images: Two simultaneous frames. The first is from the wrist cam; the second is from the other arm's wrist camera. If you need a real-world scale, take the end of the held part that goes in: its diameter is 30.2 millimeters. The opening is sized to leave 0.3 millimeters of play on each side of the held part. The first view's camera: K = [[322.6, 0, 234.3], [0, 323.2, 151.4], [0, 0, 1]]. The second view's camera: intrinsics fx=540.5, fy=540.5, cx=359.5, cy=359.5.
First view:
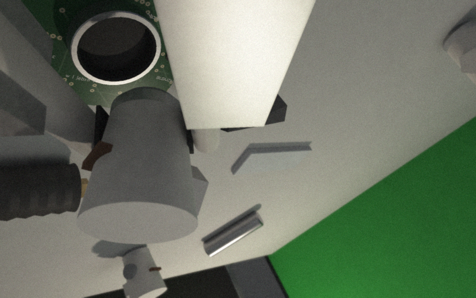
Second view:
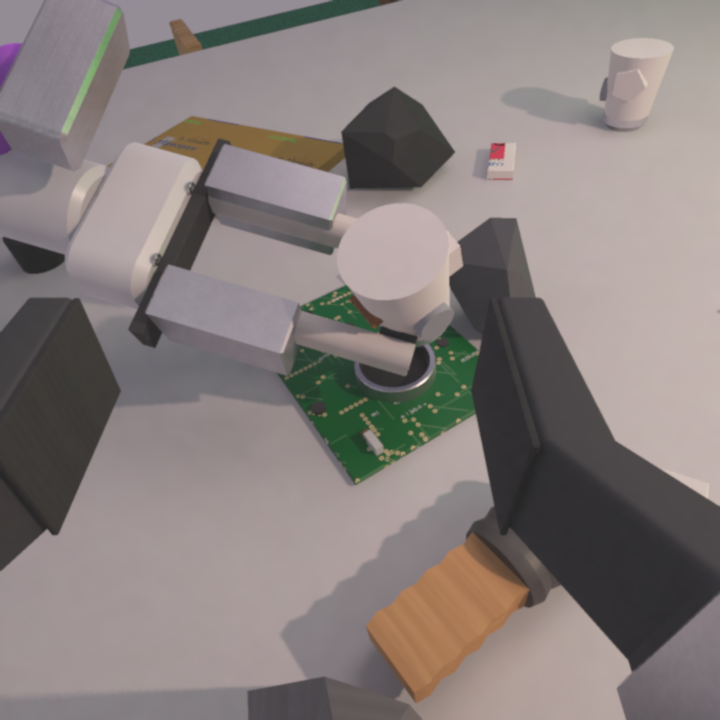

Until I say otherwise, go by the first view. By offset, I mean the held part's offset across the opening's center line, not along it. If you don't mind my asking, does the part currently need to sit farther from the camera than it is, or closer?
closer
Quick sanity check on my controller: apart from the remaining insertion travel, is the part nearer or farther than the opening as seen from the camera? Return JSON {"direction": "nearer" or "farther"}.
{"direction": "farther"}
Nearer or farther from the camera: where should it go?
nearer
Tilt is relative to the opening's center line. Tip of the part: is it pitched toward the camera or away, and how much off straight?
Away, 3°
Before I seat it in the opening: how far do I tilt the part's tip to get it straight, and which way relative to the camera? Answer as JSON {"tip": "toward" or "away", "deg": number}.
{"tip": "toward", "deg": 3}
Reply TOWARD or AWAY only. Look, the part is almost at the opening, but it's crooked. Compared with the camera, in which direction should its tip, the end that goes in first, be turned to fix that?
TOWARD
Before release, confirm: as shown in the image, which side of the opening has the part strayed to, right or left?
Right
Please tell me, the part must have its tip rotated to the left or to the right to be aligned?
To the left.
